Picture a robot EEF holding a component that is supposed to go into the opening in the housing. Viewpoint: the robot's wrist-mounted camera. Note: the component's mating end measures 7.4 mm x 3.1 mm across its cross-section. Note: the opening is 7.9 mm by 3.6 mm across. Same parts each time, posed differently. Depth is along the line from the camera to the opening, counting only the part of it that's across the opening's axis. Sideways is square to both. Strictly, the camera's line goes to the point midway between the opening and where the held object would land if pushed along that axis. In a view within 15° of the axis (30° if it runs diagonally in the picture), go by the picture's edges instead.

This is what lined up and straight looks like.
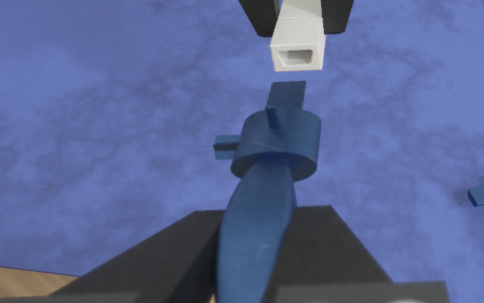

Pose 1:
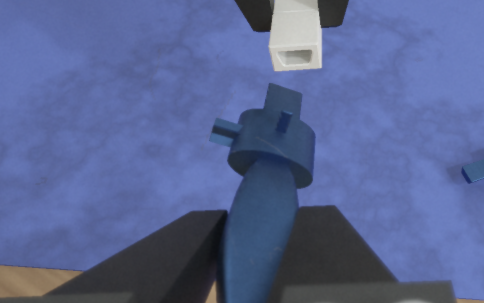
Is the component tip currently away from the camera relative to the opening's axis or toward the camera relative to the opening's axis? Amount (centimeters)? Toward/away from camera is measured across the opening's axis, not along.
0.1 cm away

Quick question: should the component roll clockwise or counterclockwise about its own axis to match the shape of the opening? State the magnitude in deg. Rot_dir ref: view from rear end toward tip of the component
25 degrees counterclockwise

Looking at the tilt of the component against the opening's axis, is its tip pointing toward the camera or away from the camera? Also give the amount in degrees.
8 degrees away

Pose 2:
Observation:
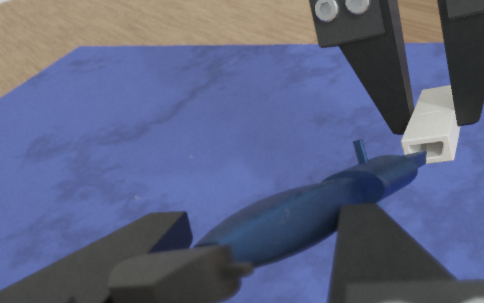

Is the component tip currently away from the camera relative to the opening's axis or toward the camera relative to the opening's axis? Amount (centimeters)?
0.0 cm

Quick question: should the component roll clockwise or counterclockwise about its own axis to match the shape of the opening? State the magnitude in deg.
8 degrees clockwise

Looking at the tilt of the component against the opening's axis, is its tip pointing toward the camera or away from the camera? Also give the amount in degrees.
9 degrees away

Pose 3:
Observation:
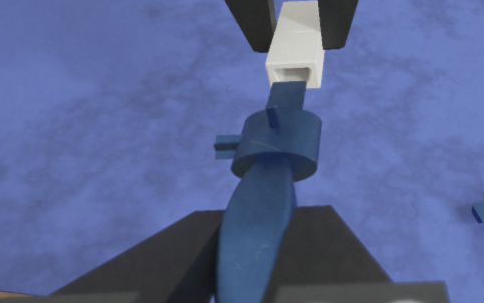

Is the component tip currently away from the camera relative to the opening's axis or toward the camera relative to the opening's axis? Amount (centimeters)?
0.0 cm

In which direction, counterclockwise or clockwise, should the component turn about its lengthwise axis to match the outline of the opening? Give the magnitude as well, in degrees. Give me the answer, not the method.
0 degrees

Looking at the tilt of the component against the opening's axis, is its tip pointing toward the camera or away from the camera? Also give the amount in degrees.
0 degrees

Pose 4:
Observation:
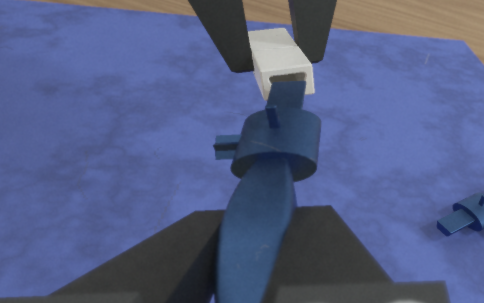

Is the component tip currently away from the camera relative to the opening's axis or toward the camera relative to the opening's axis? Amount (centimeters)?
0.0 cm

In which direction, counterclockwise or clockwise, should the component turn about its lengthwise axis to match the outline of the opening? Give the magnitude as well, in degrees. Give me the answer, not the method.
3 degrees clockwise

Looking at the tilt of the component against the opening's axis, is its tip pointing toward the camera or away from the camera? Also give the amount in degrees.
3 degrees toward

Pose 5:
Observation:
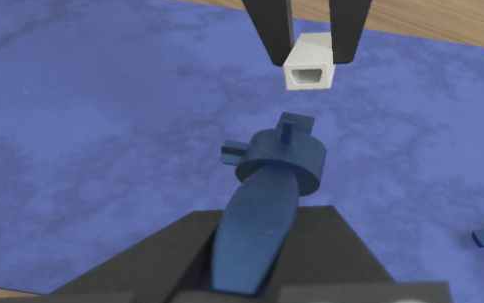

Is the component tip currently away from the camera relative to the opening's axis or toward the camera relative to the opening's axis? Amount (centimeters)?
0.4 cm away

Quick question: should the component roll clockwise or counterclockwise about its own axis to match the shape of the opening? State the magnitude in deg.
13 degrees counterclockwise

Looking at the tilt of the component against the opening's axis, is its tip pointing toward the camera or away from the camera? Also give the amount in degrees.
0 degrees
